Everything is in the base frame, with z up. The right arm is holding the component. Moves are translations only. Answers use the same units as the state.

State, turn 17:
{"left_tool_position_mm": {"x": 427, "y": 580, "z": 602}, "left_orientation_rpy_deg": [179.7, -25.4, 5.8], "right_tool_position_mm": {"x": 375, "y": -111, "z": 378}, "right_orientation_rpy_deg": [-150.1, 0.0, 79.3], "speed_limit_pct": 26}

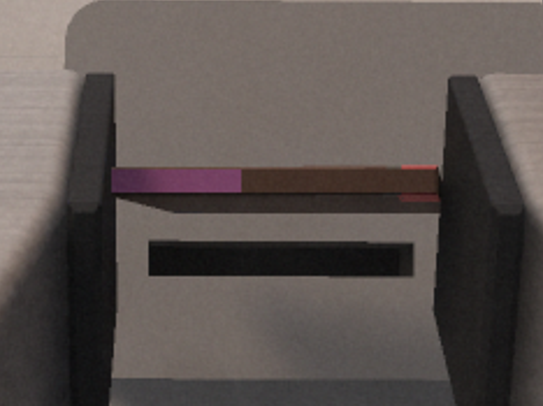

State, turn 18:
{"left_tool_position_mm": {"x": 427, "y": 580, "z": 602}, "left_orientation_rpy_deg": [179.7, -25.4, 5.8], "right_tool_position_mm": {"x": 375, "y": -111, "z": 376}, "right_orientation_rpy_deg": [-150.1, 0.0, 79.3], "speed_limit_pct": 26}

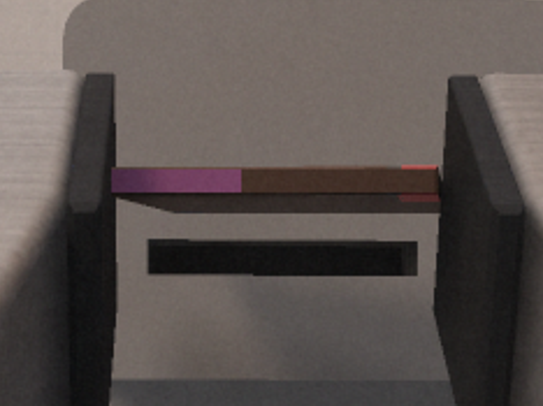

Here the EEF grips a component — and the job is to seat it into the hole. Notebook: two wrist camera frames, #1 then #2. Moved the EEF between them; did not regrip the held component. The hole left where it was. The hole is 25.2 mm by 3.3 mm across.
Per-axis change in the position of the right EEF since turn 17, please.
{"x": 0, "y": 0, "z": -2}
